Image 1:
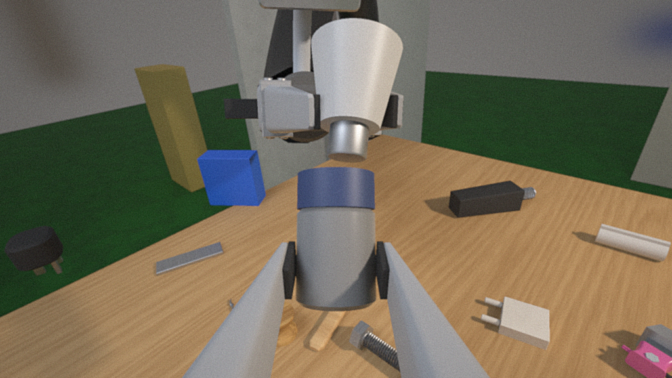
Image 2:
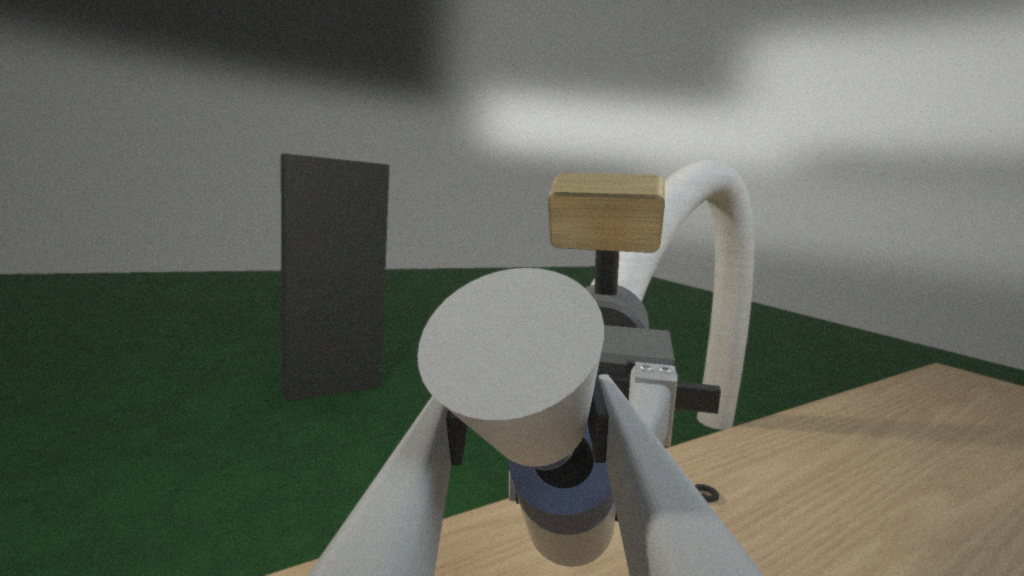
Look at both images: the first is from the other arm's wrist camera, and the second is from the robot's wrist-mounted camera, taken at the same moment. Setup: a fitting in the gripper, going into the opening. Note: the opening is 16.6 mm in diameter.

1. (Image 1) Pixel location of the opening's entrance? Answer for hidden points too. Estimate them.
(336, 174)

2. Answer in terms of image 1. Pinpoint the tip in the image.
(346, 158)

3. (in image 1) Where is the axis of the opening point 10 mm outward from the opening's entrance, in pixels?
(336, 150)

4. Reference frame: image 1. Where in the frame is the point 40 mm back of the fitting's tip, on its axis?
(355, 63)

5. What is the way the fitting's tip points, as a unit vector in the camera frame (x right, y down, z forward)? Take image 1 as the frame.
[-0.09, 0.99, -0.14]

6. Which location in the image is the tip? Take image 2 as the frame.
(546, 442)

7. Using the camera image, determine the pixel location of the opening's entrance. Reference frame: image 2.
(563, 457)

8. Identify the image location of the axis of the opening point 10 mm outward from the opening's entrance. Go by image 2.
(561, 441)

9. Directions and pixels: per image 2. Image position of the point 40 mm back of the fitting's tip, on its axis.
(515, 354)

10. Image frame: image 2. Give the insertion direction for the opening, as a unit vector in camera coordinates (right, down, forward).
[0.12, 0.68, 0.72]

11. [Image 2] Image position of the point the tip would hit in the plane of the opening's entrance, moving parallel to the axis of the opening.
(548, 453)

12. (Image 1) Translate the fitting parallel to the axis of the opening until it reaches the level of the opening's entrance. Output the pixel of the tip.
(346, 174)

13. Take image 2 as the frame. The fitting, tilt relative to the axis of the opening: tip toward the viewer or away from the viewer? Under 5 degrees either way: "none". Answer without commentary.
none

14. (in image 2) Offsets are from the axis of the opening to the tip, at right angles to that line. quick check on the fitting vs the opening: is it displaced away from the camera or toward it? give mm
away from the camera, 2 mm

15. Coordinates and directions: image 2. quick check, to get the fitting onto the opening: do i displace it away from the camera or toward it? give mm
toward the camera, 2 mm

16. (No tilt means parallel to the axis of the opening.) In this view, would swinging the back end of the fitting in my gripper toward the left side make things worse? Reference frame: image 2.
Yes

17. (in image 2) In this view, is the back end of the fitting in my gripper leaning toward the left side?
Yes

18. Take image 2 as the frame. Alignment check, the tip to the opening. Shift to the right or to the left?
right

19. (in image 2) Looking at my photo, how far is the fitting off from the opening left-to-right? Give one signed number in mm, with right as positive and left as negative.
-4 mm
